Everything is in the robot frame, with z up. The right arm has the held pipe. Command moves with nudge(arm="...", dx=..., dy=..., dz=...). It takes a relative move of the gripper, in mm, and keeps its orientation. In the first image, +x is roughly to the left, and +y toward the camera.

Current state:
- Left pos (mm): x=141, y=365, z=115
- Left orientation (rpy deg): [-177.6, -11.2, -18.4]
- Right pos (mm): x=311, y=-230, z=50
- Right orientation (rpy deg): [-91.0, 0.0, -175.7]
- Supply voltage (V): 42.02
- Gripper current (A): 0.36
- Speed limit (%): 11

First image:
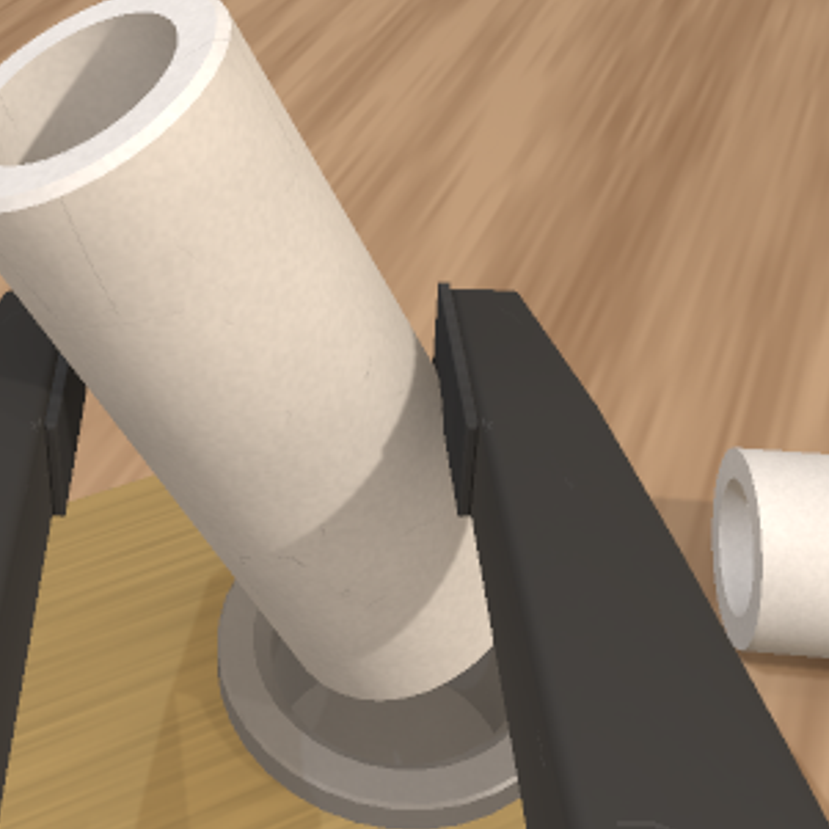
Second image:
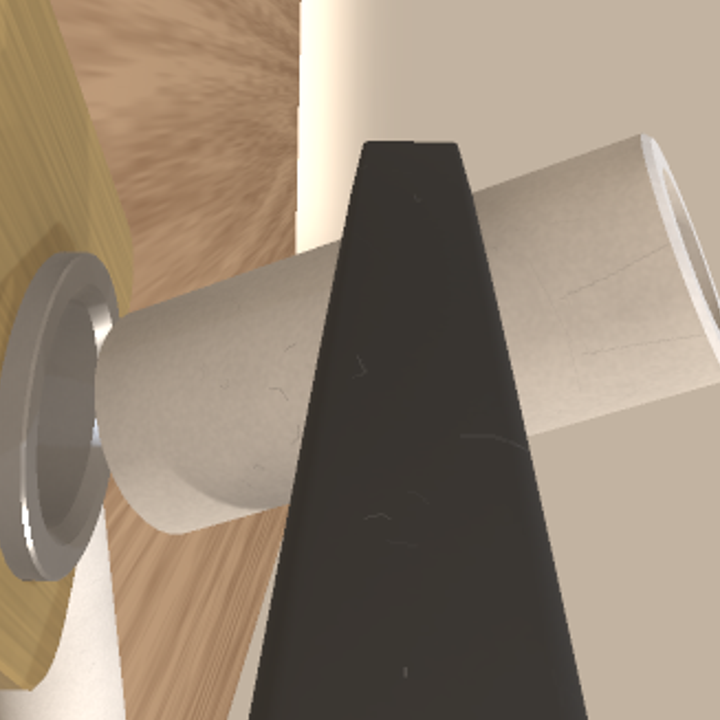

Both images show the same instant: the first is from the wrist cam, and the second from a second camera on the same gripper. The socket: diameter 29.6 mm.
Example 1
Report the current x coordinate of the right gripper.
311
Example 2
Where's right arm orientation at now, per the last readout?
[-91.0, 0.0, -175.7]
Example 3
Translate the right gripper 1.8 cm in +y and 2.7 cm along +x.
nudge(arm="right", dx=27, dy=18, dz=0)
